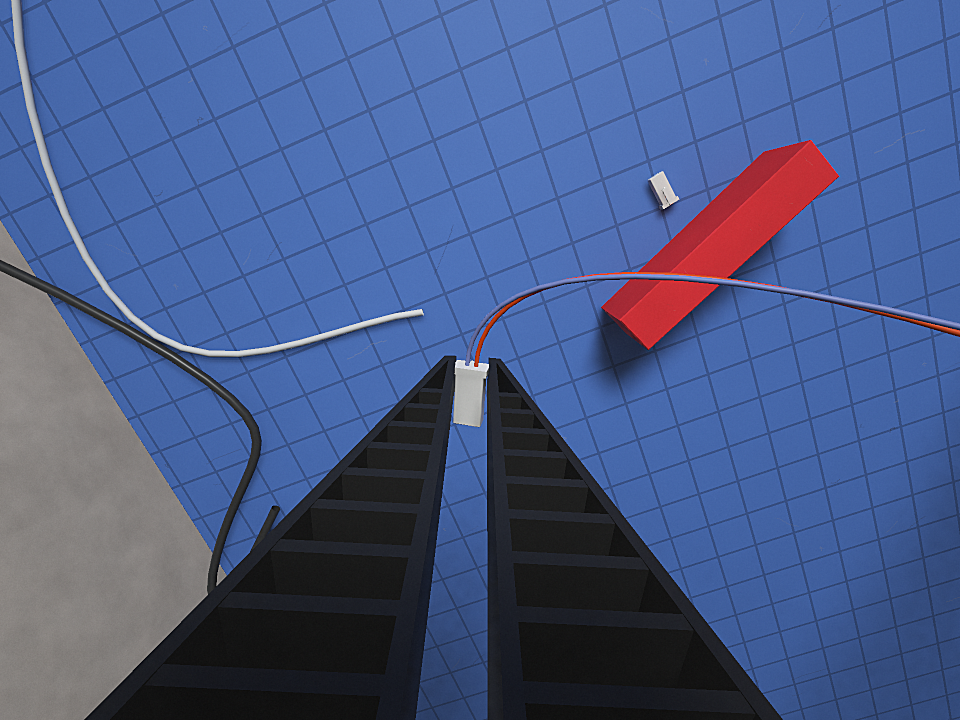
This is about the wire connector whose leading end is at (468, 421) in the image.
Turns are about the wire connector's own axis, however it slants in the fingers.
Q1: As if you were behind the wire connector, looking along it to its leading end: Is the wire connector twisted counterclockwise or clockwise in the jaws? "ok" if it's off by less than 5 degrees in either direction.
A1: clockwise
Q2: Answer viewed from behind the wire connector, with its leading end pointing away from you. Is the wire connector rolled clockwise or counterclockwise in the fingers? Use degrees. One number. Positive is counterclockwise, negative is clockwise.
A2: -12
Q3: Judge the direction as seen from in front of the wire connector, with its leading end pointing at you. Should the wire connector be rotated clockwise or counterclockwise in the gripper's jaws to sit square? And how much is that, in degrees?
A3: clockwise, 12 degrees
